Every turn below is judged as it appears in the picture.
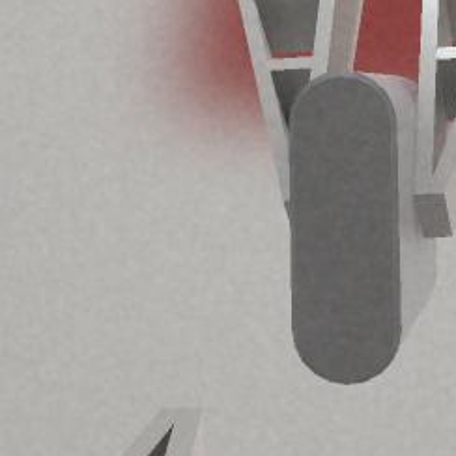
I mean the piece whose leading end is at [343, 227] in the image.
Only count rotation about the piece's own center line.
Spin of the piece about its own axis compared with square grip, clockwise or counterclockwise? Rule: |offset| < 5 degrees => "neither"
neither
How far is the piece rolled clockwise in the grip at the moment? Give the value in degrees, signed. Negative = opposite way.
+2
